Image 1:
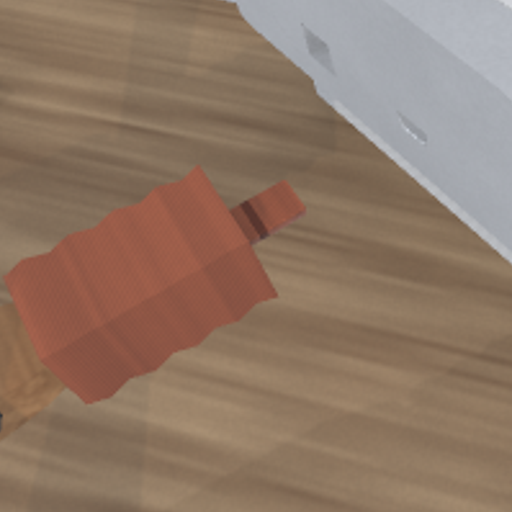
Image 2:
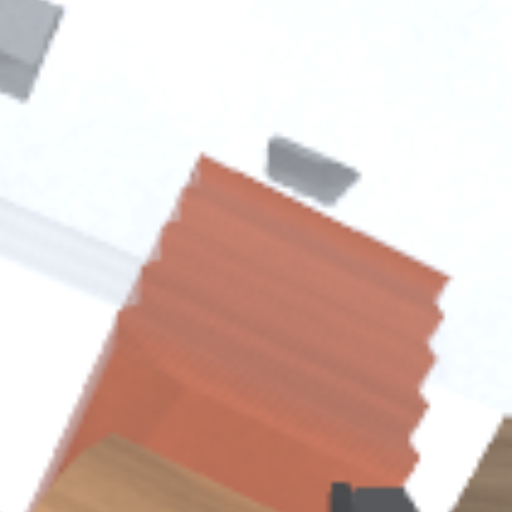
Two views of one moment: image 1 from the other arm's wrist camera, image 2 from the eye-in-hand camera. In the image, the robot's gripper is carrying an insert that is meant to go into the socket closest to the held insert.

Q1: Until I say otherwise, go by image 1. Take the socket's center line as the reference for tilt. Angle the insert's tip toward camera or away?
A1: away
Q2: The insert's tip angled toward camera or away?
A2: toward
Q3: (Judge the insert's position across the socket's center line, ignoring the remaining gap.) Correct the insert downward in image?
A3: Yes
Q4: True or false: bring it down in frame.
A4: True
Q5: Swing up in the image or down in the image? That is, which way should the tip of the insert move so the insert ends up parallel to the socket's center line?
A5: up
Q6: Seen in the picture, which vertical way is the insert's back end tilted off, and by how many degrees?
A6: Up, 5°
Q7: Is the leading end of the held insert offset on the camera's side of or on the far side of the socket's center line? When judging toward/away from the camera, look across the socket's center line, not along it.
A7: far side
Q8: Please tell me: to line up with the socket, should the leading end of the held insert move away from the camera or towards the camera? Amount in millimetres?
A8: towards, 1 mm
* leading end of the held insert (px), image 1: [297, 198]
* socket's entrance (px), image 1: [412, 129]
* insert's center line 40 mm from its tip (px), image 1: [34, 347]
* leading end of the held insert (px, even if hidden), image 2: [291, 268]
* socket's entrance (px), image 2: [307, 173]
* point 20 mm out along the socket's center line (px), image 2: [320, 274]
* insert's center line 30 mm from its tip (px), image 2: [223, 463]
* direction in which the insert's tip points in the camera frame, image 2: [0.17, -0.48, 0.86]
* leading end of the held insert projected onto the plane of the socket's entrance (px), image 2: [281, 167]
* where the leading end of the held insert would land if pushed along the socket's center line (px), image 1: [404, 123]
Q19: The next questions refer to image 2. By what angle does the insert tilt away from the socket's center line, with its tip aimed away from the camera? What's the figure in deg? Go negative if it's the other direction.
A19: 2
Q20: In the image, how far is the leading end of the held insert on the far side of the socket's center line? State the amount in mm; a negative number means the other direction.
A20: -1
